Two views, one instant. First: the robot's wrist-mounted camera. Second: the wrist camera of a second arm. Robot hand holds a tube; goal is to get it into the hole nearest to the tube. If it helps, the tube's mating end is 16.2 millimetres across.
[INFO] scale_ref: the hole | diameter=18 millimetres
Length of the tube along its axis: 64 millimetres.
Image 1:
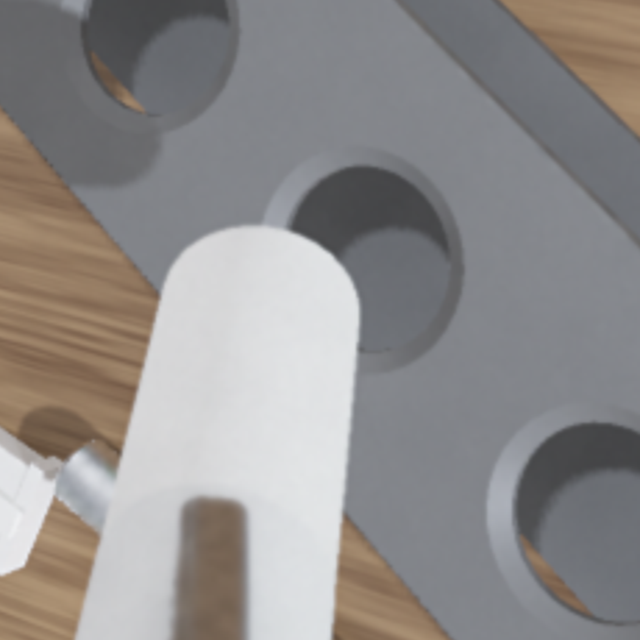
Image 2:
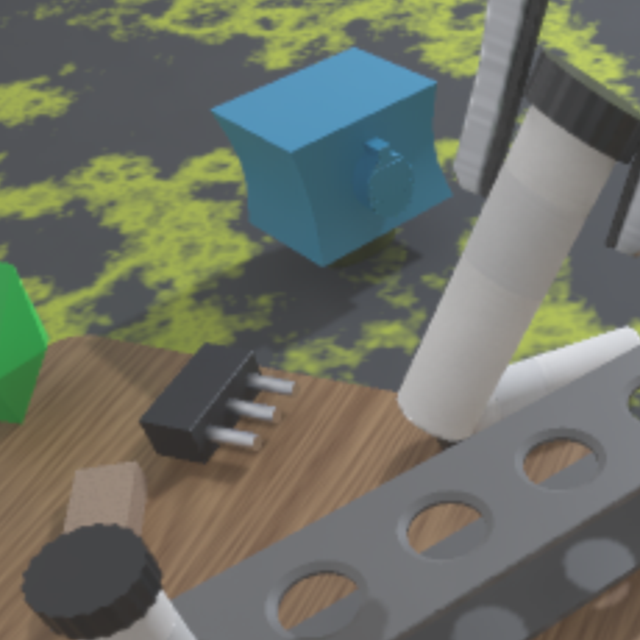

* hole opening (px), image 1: [358, 259]
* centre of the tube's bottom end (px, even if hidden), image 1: [261, 302]
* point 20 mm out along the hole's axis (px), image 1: [261, 281]
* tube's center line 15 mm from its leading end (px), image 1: [241, 420]
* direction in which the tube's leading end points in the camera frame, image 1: [0.12, -0.43, 0.90]
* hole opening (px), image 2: [445, 525]
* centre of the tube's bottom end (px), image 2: [433, 417]
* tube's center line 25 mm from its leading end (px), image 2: [488, 306]
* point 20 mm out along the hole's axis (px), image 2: [431, 459]
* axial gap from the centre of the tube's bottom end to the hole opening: 27.5 mm
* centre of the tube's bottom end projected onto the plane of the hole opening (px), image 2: [452, 512]
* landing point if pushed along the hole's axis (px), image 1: [396, 269]

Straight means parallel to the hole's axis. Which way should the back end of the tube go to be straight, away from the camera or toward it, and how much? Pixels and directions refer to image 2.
Toward the camera, 8.5 degrees.

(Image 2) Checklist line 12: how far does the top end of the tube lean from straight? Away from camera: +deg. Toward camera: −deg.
8.5°

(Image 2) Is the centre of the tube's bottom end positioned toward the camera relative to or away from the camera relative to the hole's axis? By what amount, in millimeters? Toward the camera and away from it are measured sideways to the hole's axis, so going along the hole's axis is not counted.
3.5 mm away

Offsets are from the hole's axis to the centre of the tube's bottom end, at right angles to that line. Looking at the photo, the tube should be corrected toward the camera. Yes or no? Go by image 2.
Yes

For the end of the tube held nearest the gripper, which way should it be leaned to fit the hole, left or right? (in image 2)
left

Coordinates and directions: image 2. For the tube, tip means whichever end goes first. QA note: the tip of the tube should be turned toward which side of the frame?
Right
